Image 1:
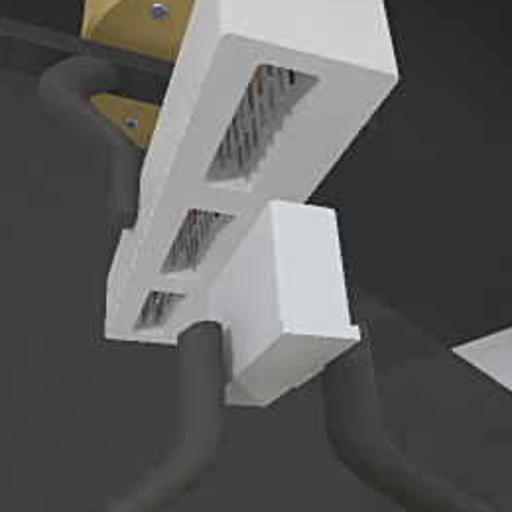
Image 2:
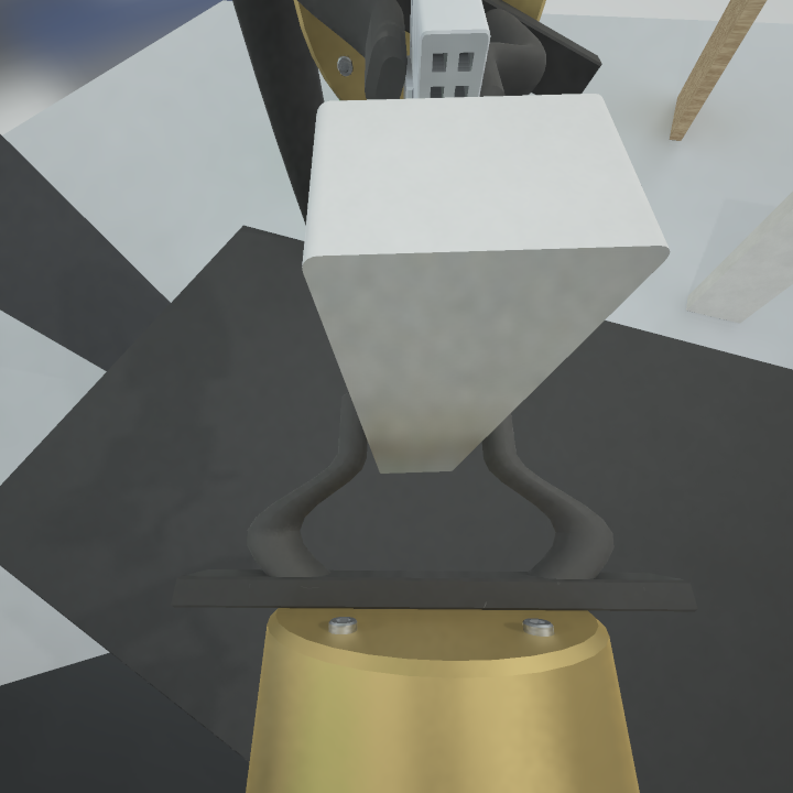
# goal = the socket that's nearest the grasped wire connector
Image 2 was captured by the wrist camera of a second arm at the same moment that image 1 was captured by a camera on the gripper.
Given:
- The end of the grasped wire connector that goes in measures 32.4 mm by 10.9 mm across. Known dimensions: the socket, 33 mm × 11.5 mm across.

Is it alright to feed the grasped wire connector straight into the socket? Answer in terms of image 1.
Yes. It's lined up and straight, so guide it straight in.

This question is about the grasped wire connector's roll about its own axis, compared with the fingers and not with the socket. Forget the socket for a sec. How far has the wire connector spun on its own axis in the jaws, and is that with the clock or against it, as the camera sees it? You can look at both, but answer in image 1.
20 degrees with the clock

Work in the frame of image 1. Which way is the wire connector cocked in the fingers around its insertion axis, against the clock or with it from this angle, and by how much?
With the clock, 20°

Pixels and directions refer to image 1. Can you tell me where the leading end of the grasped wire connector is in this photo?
[263, 256]

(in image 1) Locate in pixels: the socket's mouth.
[254, 137]

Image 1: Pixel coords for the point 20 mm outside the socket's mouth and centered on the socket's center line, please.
[261, 226]

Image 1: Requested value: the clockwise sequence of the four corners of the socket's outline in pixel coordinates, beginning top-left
[259, 61], [322, 77], [251, 193], [200, 184]

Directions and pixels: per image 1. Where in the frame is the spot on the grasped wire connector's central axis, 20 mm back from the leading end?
[271, 366]

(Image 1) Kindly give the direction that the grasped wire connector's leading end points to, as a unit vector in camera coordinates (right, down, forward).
[-0.04, -0.92, 0.38]

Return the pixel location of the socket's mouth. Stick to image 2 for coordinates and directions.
[455, 246]

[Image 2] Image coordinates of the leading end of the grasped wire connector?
[442, 147]

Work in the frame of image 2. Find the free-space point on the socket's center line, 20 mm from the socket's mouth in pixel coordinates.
[445, 165]

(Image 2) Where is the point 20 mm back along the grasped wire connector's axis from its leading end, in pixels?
[435, 87]

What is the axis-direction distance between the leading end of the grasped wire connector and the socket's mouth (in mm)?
25.9 mm

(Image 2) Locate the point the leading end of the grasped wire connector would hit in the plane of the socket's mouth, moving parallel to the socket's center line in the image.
[455, 247]

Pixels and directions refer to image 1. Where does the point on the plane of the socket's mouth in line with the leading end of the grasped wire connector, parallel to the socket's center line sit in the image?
[254, 137]

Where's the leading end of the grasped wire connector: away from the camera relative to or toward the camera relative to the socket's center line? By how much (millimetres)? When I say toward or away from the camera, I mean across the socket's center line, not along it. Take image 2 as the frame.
Away, 0.3 mm

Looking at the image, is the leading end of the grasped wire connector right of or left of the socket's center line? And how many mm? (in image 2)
Left, 0.1 mm
